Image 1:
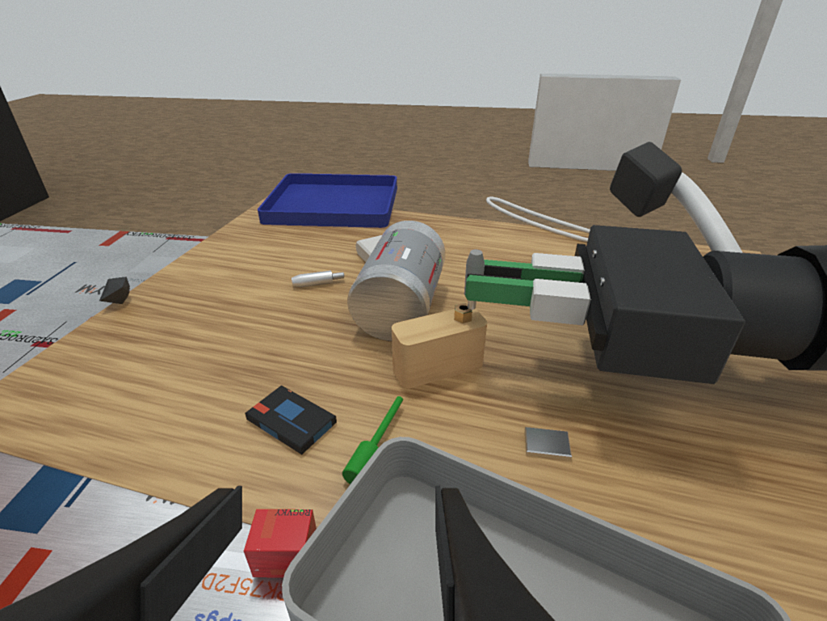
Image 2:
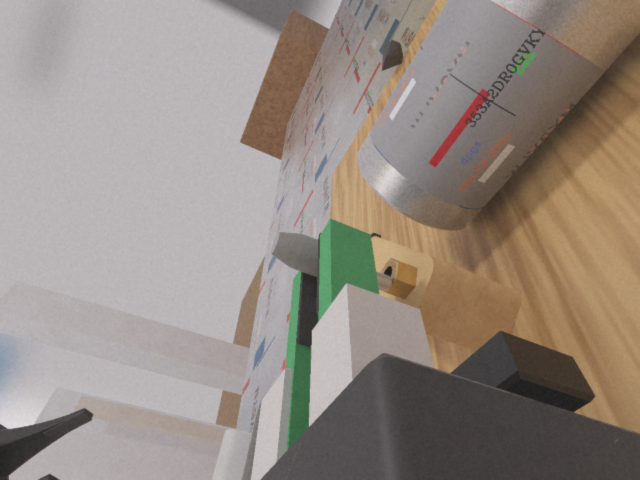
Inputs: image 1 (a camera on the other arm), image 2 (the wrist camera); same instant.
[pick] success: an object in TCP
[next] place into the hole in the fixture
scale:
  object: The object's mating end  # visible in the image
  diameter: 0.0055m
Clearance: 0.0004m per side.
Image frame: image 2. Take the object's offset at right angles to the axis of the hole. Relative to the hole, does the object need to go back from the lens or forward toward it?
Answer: Back from the lens, 4.2 mm.

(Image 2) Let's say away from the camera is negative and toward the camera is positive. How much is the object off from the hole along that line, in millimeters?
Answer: +4.2 mm

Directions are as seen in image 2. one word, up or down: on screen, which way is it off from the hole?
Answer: down

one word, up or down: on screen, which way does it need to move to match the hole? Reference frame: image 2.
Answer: up
